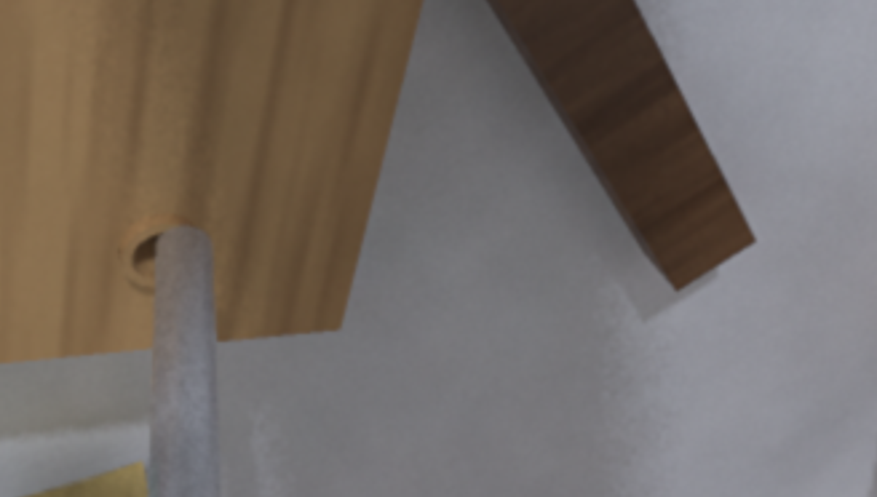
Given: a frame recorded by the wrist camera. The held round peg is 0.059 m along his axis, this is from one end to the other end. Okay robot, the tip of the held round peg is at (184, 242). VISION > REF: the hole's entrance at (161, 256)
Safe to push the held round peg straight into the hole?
Not yet. Tilt the held round peg's rear end 13° right and 3° to the far side, pivoting on its tip. Move the held round peg 3 mm left and 12 mm to the far side. Then guide it straight in.
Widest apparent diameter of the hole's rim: 61 px
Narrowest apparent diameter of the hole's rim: 44 px
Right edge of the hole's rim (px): (191, 246)
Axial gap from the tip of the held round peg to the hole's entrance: 11 mm
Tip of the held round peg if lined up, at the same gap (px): (182, 325)
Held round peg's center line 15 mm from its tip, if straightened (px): (221, 355)
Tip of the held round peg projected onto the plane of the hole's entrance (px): (162, 175)
